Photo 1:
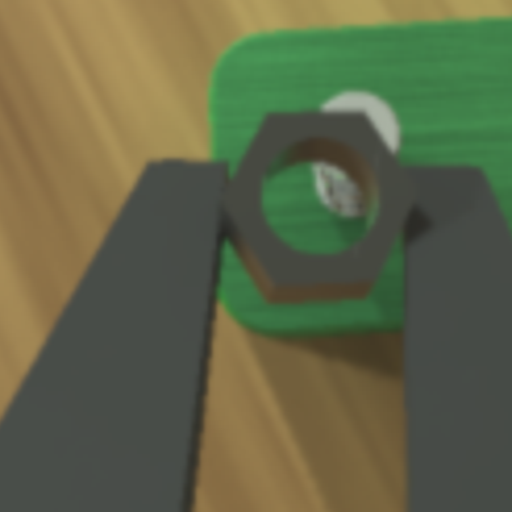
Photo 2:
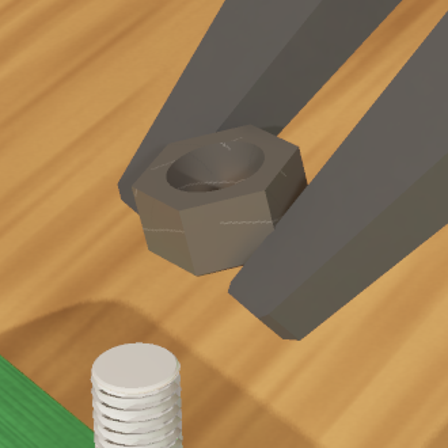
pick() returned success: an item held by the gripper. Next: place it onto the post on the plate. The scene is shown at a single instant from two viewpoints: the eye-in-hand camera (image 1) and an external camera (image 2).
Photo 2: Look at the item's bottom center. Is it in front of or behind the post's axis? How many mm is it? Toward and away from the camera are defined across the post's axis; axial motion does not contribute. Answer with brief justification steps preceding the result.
Bottom at [232, 233], post at [135, 365]
Gap along the axis ≈ 12.7 mm
Pushed straight on, it lands at [235, 354]
Its miss has a component of 6.0 px away from the viewer
Scale that way ≈ 6.18 px/mm
Offset = 6.0 / 6.18 = 1.0 mm
So: Behind, 1.0 mm
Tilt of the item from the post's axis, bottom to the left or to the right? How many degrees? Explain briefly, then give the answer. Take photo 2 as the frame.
Bottom at [232, 233]
10 mm back along its center line: [207, 134]
If it were straight, that would be at [229, 133]
The difference has a component of 22.3 px to the left
At about 11.71 px/mm, that's 22.3 / 11.71 = 1.9 mm
Its back end leans asin(1.9 / 10) = 11° that way, so its bottom points to the right
So: Right, 11°
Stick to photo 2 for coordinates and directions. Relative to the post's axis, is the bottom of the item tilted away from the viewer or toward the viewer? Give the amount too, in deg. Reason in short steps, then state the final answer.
If it were straight, the item would be seen about 59° from end-on
It's seen about 61° from end-on
Its back end leans 61 - 59 = 2° away from the viewer, so its bottom points toward the viewer
So: Toward, 2°
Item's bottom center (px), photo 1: [311, 218]
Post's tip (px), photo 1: [356, 136]
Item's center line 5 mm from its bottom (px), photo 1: [318, 201]
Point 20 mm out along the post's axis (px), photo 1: [358, 96]
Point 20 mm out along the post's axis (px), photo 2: [126, 169]
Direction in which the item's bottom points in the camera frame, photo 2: [0.16, 0.88, 0.45]
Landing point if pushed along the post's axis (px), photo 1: [314, 233]
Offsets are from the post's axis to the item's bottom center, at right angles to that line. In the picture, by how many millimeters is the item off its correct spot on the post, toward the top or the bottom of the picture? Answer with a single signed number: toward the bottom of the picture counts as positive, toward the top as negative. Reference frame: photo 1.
+8.2 mm
